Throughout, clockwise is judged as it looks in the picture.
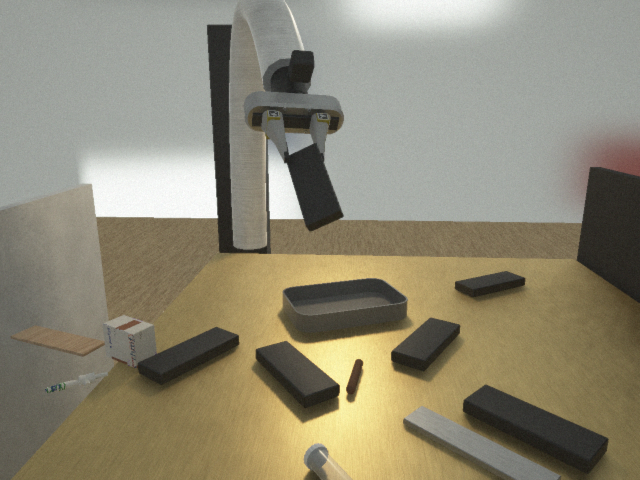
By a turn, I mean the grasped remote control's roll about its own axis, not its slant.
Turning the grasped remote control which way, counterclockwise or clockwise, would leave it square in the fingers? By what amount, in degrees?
31 deg clockwise
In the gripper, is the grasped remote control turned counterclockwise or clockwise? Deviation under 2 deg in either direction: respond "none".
Counterclockwise
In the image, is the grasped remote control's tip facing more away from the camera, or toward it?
Toward
